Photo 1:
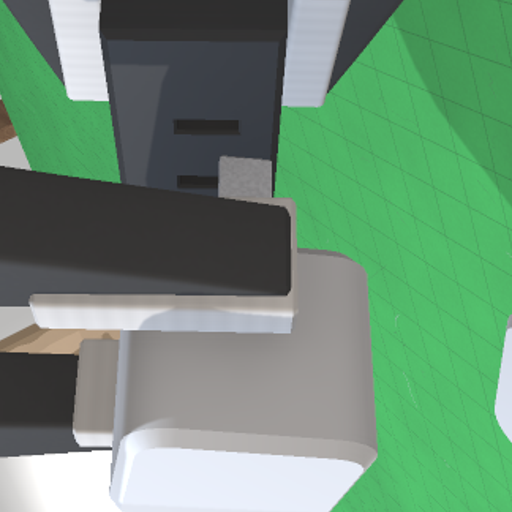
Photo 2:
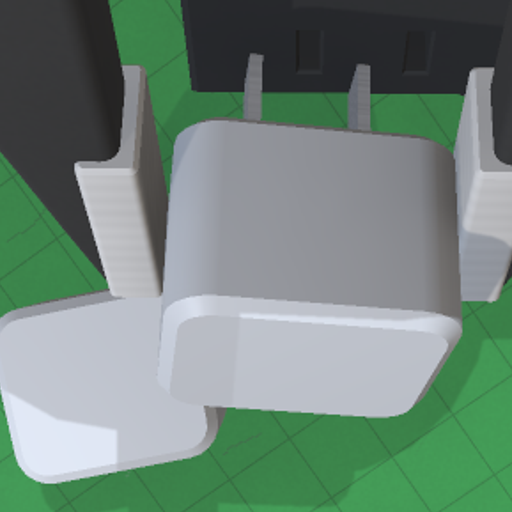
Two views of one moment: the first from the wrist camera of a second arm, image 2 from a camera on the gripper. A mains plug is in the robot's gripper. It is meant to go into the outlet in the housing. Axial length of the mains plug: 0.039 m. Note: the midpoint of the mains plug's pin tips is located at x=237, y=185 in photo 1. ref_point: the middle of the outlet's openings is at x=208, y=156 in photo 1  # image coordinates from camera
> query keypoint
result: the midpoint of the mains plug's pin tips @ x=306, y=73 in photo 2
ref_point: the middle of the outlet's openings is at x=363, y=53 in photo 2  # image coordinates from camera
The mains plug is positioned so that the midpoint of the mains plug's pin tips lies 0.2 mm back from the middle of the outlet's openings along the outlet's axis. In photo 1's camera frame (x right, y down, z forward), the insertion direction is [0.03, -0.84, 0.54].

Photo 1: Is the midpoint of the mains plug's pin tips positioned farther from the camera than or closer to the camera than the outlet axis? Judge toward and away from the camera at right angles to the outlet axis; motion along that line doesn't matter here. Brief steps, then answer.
Photo 1: tip at x=237, y=185, outlet at x=208, y=156
Photo 2: tip at x=306, y=73, outlet at x=363, y=53
Let g be the gap along the axis, d the offset away from photo 1's camera, and s the offset to the right in photo 1
s ≈ 3.7 mm
In photo 1 it looks 3.6 mm out along the axis: 0.85 g + 0.53 d - 0.01 s = 3.6
In photo 2 it looks -6.9 mm across the axis (right is positive): -1.0 d - 0.06 s = -6.9
Solving: g = 0.1 mm, d = 6.7 mm
So: Farther
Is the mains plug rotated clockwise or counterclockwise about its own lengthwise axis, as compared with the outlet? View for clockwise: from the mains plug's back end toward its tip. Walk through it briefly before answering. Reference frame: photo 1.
Across its tip, its midline runs from x=212, y=183 to x=261, y=187
Matched to the outlet, that would run from x=212, y=184 to x=261, y=185
So it's rolled about 8° clockwise
So: Clockwise
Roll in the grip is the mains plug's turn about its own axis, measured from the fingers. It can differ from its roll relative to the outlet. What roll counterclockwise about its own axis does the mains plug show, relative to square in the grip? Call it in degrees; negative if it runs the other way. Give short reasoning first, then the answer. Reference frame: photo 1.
Across its tip, its midline runs from x=212, y=183 to x=261, y=187
Square in the fingers, that would run from x=212, y=184 to x=261, y=185
So it's rolled about 8° clockwise
So: -8
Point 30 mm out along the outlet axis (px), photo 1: x=201, y=390
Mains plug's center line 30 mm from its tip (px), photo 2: x=303, y=297
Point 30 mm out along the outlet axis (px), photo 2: x=365, y=281
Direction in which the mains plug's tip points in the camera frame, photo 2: [0.02, -0.92, 0.39]
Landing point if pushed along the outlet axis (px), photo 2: x=306, y=72
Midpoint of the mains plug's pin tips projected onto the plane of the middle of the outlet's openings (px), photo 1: x=237, y=184
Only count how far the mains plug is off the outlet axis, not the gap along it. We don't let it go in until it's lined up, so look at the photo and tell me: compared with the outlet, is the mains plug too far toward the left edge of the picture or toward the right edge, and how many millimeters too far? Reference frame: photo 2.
Toward the left edge, 6.8 mm
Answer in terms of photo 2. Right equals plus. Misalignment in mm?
-6.8 mm
